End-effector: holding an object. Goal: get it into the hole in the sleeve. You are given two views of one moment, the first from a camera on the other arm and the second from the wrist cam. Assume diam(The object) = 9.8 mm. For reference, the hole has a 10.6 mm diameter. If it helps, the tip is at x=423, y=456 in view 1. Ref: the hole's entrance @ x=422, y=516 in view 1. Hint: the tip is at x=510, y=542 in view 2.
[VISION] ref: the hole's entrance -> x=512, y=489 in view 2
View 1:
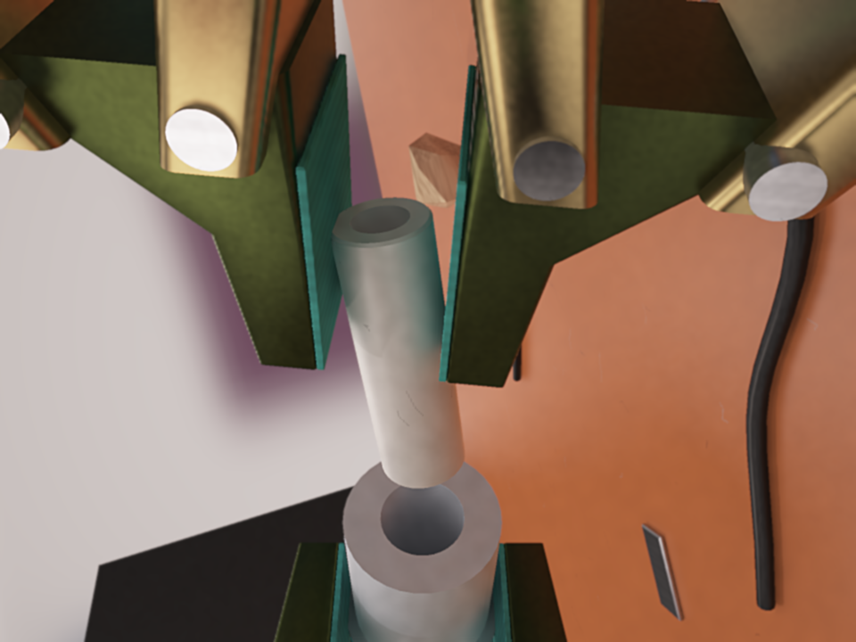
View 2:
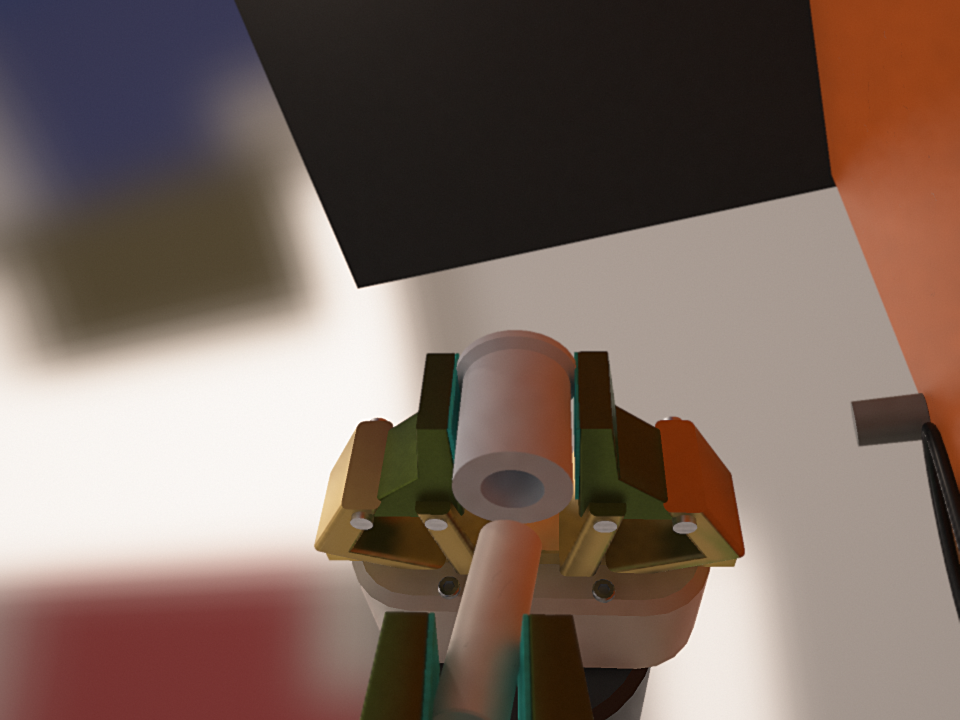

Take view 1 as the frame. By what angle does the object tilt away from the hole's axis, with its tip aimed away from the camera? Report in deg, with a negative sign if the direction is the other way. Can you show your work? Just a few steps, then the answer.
Tip at x=423, y=456
30 mm back along its center line: x=381, y=226
If it were straight, that would be at x=424, y=254
The difference has a component of 33.2 px away from the camera
At about 6.8 px/mm, that's 33.2 / 6.8 = 4.9 mm
Its back end leans asin(4.9 / 30) = 9° that way, so its tip points toward the camera
=> -9
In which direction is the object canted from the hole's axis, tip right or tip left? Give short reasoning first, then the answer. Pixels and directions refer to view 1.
Tip at x=423, y=456
30 mm back along its center line: x=381, y=226
If it were straight, that would be at x=424, y=254
The difference has a component of 44.4 px left
At about 11.12 px/mm, that's 44.4 / 11.12 = 4.0 mm
Its back end leans asin(4.0 / 30) = 8° that way, so its tip points right
=> Right
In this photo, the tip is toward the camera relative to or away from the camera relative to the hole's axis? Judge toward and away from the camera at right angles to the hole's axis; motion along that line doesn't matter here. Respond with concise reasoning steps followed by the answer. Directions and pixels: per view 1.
View 1: tip at x=423, y=456, hole at x=422, y=516
View 2: tip at x=510, y=542, hole at x=512, y=489
Let g be the gap along the axis, d the offset away from view 1's camera, and s the offset to the right in view 1
s ≈ 0.1 mm
In view 1 it looks 6.8 mm out along the axis: 0.51 g + 0.86 d = 6.8
In view 2 it looks 8.0 mm out along the axis: 0.81 g - 0.58 d - 0.04 s = 8.0
Solving: g = 10.9 mm, d = 1.4 mm
=> Away
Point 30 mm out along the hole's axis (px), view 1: x=423, y=352
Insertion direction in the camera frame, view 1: [-0.01, 0.72, 0.69]
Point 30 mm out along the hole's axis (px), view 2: x=505, y=669
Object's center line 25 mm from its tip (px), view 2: x=476, y=690
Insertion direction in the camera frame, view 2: [0.06, -0.70, 0.71]
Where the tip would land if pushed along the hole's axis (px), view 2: x=512, y=484
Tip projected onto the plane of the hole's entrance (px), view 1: x=423, y=506
